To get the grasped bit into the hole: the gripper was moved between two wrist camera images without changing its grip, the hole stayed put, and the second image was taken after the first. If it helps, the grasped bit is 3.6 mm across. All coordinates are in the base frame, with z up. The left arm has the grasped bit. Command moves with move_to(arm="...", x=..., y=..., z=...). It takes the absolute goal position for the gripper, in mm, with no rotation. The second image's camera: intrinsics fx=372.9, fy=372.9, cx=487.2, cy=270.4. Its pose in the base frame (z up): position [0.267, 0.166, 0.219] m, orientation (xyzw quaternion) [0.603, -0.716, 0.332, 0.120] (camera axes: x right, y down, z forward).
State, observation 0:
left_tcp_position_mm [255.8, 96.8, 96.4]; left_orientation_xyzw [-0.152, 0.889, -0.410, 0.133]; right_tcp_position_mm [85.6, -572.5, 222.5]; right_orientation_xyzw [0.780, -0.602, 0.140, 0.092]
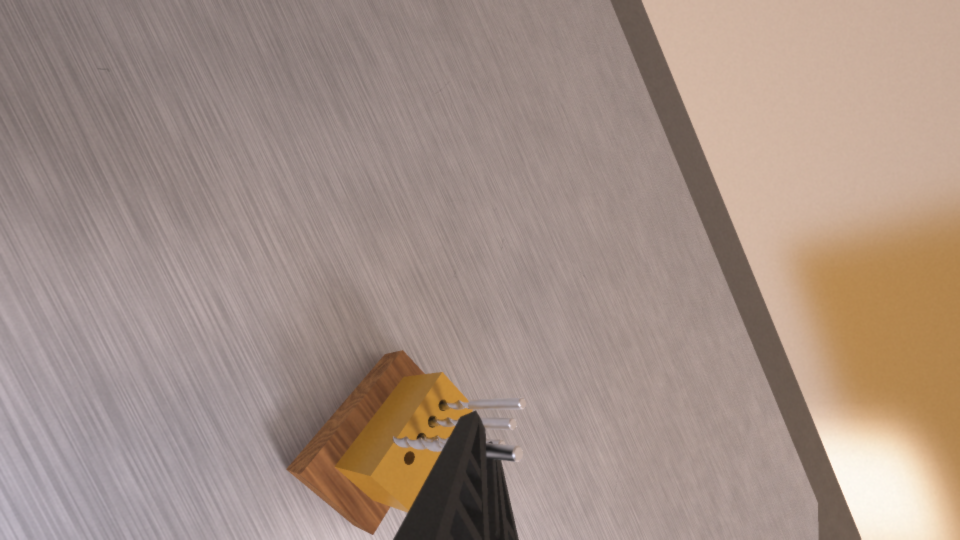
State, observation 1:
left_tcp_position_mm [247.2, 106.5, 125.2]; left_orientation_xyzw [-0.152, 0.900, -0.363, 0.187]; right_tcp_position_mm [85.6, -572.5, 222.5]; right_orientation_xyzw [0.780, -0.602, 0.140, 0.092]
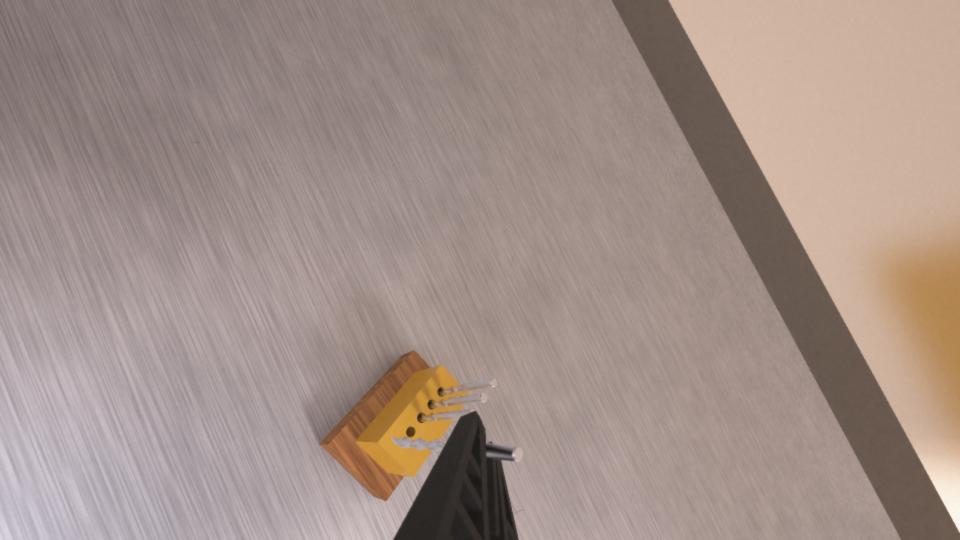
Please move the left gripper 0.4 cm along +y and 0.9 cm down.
move_to(arm="left", x=247.2, y=110.5, z=116.2)
